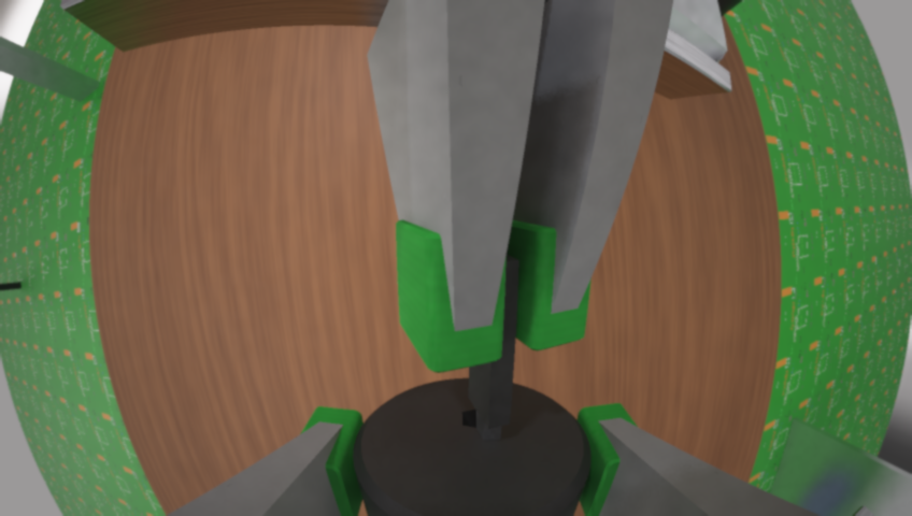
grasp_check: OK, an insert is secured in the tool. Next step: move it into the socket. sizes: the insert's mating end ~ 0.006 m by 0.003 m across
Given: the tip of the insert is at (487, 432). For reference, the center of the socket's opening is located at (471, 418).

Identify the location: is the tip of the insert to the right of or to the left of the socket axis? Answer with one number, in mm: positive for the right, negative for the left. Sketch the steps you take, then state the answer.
Leading end at (487, 432), socket at (471, 418)
Gap along the axis ≈ 0.2 mm
Pushed straight in, it lands at (487, 433)
Its miss has a component of 16.7 px to the right
Scale that way ≈ 5.11 px/mm
Offset = 16.7 / 5.11 = 3.3 mm
Answer: +3.3
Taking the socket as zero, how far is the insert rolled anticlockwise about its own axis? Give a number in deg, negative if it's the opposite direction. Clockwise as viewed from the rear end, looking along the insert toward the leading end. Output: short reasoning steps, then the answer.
Across its leading end, its midline runs from (479, 434) to (494, 430)
Matched to the socket, that would run from (479, 432) to (494, 432)
So it's rolled about 17° anticlockwise
Answer: +17
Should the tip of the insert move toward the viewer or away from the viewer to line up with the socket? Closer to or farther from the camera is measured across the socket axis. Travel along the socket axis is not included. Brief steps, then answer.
Leading end at (487, 432), socket at (471, 418)
Gap along the axis ≈ 0.2 mm
Pushed straight in, it lands at (487, 433)
Its miss has a component of 14.3 px toward the viewer
Scale that way ≈ 3.16 px/mm
Offset = 14.3 / 3.16 = 4.5 mm
Answer: away
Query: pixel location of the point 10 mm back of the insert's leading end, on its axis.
(488, 390)
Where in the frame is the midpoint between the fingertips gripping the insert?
(489, 332)
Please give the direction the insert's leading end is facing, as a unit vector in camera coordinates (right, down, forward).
[0.01, 0.98, 0.21]
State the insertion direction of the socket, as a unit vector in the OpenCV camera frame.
[0.00, 0.98, 0.21]
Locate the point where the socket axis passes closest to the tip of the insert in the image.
(471, 417)
